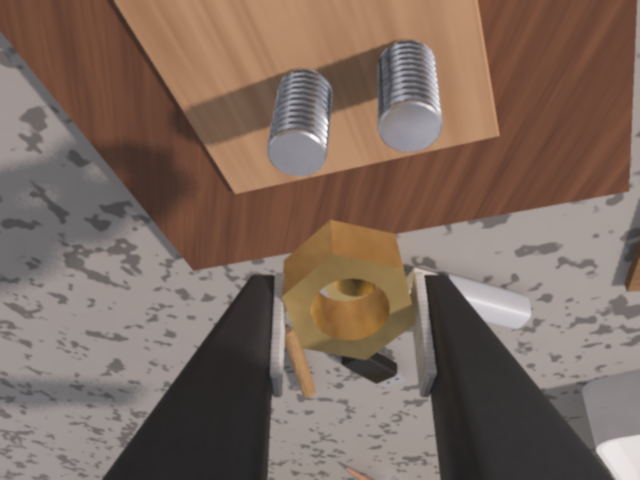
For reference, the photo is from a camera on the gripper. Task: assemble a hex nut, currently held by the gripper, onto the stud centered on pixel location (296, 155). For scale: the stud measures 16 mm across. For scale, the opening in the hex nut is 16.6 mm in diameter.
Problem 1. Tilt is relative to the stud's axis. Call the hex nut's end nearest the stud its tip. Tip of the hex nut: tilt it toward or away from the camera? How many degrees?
Toward, 17°

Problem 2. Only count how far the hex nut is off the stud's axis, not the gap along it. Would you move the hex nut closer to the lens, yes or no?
Yes

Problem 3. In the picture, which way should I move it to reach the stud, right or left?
left

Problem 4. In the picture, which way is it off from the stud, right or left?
right

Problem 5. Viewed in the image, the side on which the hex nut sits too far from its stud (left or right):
Right

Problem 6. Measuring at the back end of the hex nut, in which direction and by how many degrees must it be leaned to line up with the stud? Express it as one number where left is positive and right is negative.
+4°

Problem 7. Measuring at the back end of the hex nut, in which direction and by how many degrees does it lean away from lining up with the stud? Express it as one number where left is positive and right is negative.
-4°
